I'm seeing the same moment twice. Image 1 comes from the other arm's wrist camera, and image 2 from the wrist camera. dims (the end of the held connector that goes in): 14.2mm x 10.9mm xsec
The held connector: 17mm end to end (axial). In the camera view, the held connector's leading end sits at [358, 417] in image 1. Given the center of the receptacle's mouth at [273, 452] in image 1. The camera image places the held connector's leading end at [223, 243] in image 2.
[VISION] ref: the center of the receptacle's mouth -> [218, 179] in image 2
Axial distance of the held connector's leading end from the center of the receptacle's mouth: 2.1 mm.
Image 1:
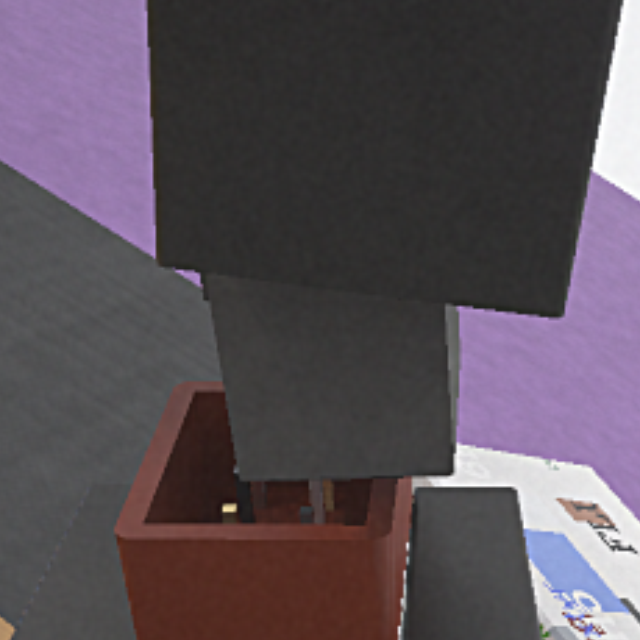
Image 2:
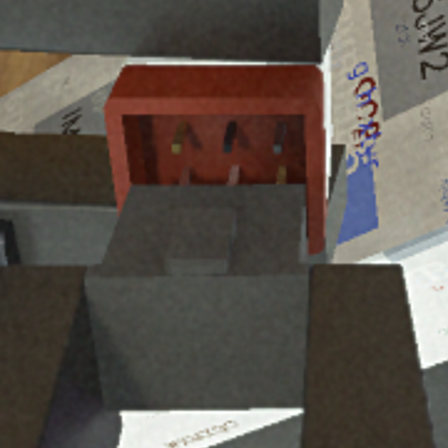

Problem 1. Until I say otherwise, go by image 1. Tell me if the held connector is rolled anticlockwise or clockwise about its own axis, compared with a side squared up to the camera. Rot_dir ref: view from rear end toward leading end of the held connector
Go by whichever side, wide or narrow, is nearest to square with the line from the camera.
Clockwise
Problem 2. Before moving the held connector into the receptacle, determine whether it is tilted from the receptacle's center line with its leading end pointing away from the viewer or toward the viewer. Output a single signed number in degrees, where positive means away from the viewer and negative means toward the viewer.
-1
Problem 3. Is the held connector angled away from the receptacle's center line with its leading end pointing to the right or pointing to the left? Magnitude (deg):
Right, 2 degrees
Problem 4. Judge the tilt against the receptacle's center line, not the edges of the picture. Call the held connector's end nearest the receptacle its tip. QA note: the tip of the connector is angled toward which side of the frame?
Right
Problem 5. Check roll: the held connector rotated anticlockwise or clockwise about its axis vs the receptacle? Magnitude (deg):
0 degrees
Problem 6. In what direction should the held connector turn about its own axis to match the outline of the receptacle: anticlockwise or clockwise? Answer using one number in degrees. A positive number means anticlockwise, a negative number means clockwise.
0
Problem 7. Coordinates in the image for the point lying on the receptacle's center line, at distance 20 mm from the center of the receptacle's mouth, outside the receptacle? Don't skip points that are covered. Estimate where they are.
[231, 76]
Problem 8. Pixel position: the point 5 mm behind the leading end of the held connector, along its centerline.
[350, 331]
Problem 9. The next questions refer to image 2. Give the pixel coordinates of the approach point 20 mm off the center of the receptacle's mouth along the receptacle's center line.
[189, 304]
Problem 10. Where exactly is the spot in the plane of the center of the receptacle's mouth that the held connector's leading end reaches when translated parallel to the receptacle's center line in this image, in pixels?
[225, 231]
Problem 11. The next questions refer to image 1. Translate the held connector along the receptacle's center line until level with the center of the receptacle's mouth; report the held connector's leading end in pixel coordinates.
[361, 451]
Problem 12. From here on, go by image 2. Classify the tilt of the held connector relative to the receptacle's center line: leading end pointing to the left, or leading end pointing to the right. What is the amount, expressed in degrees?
0 degrees
